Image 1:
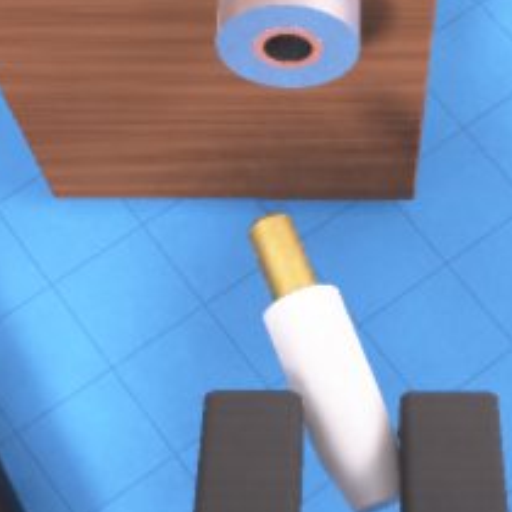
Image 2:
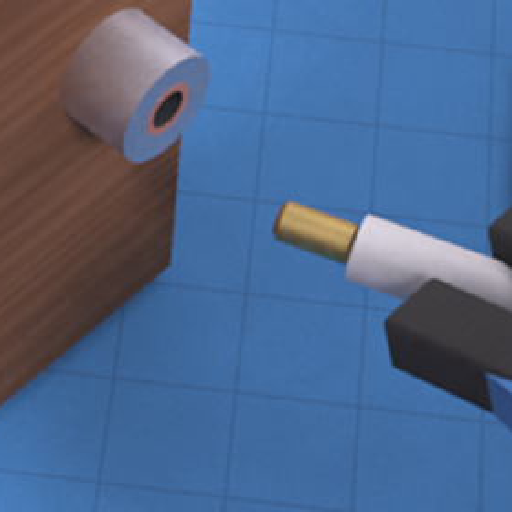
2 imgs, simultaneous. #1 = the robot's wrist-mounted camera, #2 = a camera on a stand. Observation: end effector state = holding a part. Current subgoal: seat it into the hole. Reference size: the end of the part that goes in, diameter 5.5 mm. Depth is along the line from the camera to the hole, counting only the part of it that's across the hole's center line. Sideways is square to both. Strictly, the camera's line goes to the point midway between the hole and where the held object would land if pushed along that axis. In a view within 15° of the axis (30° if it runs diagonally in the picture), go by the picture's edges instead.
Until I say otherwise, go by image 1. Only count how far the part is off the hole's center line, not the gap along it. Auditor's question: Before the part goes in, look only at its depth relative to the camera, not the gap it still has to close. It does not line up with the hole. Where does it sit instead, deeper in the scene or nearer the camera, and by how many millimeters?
Deeper in the scene, 2.2 mm
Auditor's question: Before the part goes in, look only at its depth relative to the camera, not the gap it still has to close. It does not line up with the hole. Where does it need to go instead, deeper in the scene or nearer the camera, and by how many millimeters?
Nearer the camera, 2.2 mm
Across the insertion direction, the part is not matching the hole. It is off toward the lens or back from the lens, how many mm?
Back from the lens, 2.2 mm.
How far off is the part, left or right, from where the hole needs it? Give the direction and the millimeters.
1.9 mm left
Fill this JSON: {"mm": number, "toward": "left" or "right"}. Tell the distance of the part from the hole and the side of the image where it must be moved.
{"mm": 1.9, "toward": "right"}
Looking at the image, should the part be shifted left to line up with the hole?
No
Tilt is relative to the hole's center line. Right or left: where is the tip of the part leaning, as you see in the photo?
left
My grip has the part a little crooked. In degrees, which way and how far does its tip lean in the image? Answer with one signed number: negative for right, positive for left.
21°
